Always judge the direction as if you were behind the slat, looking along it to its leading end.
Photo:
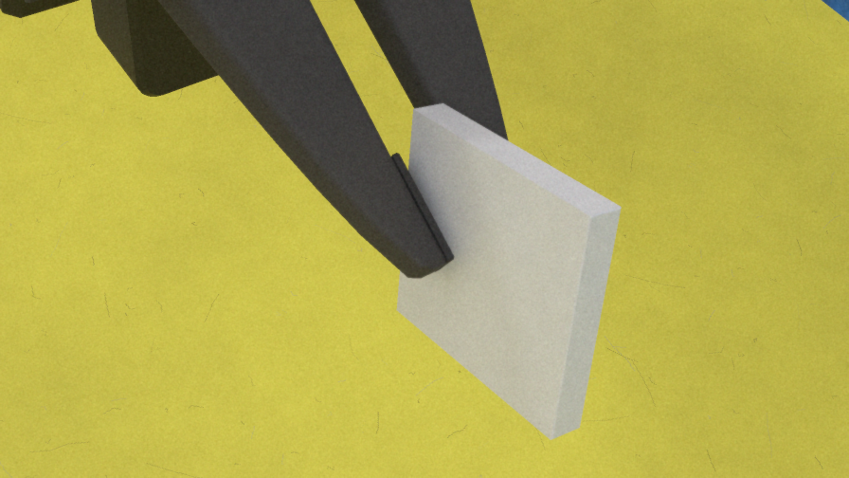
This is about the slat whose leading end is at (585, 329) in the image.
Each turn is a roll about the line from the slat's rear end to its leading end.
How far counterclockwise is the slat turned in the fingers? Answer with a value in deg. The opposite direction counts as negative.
+11
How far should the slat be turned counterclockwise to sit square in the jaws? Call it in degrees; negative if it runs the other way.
-11
